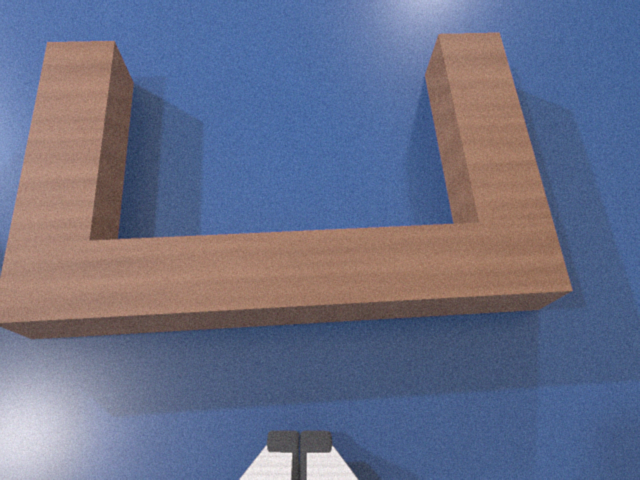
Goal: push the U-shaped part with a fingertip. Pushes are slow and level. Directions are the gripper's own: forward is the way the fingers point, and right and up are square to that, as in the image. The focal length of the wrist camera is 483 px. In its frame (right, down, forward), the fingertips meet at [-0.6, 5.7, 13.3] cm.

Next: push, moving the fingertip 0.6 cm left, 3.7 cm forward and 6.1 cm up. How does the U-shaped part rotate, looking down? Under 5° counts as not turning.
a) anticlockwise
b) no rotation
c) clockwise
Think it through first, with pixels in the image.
The push goes from [299, 448] to [286, 214].
In the image, it goes mostly up.
The center of mass is at [288, 209]. Projected to the push's height, it's at [288, 217].
The push's line passes through the center of mass.
Pushing up, through the center of mass, slides it with almost no turn.
Answer: b

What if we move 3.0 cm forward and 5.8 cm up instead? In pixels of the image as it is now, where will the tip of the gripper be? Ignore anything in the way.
[303, 226]
